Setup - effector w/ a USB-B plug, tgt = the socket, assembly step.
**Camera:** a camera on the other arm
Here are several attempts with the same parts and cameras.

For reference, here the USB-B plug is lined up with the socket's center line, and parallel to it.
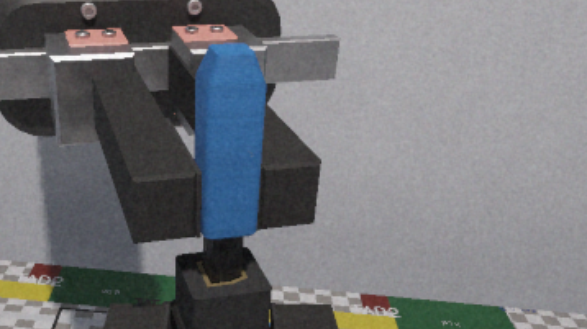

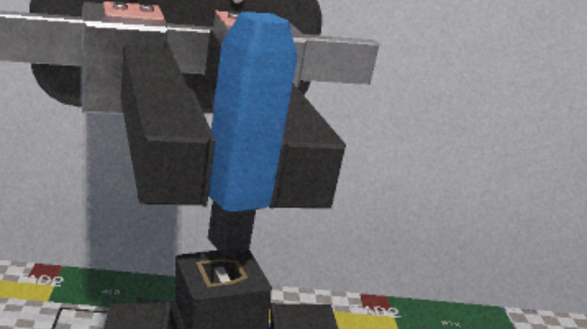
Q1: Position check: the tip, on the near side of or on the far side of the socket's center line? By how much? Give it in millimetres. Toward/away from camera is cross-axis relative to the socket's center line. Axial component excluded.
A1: 1.9 mm to the far side

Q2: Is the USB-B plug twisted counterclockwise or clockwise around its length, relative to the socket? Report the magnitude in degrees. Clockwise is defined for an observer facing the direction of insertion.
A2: 12 degrees counterclockwise

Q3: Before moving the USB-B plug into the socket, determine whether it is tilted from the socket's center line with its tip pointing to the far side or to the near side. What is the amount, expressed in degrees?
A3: 1 degree to the near side
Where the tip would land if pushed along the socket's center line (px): [228, 267]
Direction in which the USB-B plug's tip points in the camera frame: [-0.11, 0.87, 0.49]

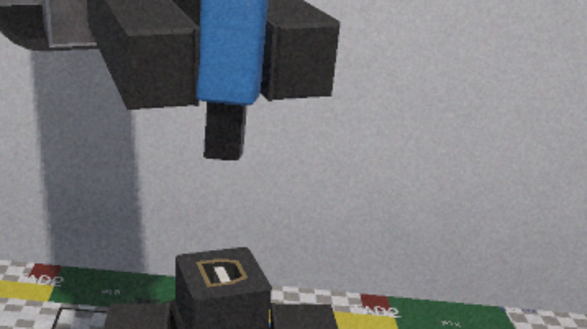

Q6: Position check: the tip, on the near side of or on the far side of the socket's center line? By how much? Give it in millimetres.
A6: 2.0 mm to the far side

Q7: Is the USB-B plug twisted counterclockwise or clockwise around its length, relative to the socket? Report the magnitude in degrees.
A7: 26 degrees clockwise

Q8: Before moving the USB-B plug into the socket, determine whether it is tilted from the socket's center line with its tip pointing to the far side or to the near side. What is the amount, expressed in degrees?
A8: 9 degrees to the near side
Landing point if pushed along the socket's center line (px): [219, 266]
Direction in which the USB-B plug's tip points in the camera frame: [-0.06, 0.93, 0.36]

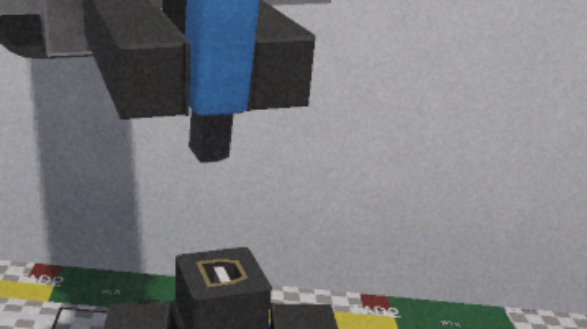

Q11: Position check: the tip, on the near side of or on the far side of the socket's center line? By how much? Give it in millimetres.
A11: 10.8 mm to the far side

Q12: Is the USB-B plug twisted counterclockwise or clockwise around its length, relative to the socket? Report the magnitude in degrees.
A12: 5 degrees counterclockwise

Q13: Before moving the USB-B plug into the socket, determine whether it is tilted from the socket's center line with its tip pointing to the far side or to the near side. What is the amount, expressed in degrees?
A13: 3 degrees to the far side
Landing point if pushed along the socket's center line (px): [207, 246]
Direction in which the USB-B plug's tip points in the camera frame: [-0.07, 0.83, 0.55]

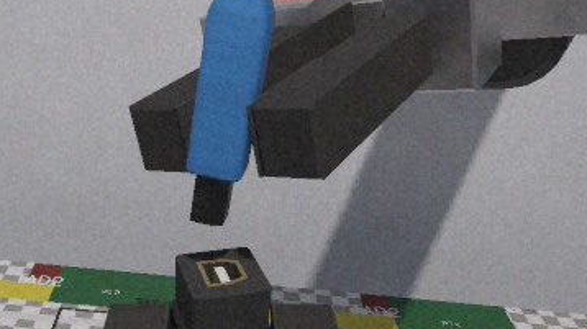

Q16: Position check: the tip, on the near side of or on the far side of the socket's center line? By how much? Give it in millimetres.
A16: 3.1 mm to the far side

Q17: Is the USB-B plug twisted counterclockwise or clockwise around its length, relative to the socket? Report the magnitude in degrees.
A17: 28 degrees clockwise

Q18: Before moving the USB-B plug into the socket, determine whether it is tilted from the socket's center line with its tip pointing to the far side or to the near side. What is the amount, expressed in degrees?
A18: 2 degrees to the near side
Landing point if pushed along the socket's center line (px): [208, 263]
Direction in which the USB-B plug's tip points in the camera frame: [-0.14, 0.87, 0.48]

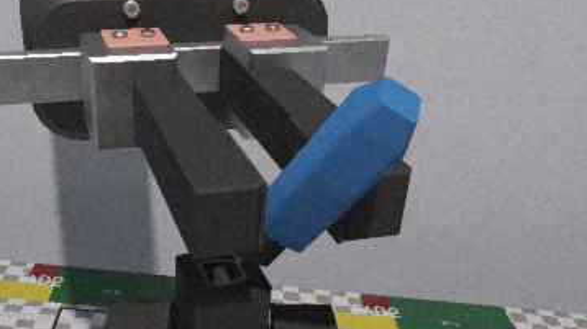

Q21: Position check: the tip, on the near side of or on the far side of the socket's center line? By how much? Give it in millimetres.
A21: 2.7 mm to the near side

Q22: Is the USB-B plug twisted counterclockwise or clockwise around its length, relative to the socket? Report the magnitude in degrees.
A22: 27 degrees clockwise

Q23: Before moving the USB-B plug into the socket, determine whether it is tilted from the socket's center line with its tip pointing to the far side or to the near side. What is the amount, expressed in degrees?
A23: 24 degrees to the far side
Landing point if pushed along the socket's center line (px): [253, 280]
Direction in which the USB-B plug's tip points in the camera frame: [-0.41, 0.50, 0.76]

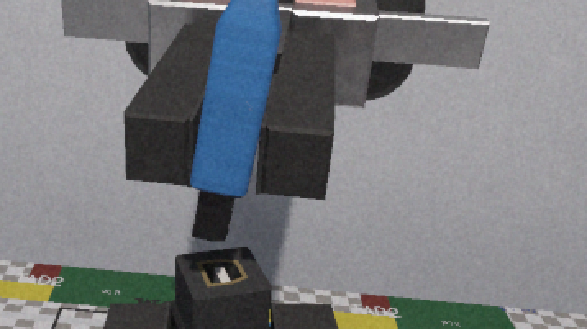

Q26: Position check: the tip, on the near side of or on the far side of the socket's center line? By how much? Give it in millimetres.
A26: 0.9 mm to the near side

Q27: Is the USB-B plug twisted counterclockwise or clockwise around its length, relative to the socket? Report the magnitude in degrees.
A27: 24 degrees clockwise

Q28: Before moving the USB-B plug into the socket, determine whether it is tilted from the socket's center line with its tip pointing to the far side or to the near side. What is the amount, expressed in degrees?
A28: 3 degrees to the near side
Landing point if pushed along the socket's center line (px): [209, 273]
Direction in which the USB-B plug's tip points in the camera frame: [-0.16, 0.87, 0.46]

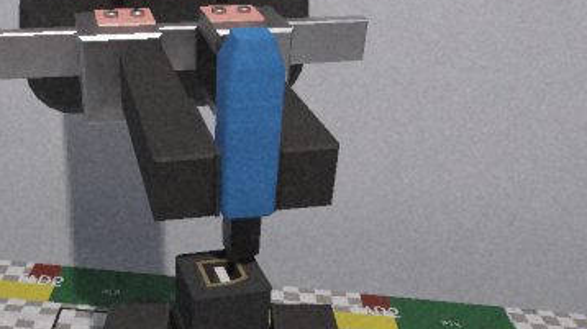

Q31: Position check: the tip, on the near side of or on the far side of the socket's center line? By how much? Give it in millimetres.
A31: 6.3 mm to the far side

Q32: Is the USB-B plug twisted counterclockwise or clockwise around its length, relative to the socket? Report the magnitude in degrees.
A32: 3 degrees clockwise

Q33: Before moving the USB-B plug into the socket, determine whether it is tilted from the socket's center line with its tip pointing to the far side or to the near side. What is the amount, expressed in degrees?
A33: 2 degrees to the far side
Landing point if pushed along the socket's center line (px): [240, 257]
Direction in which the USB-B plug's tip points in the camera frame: [-0.02, 0.85, 0.53]
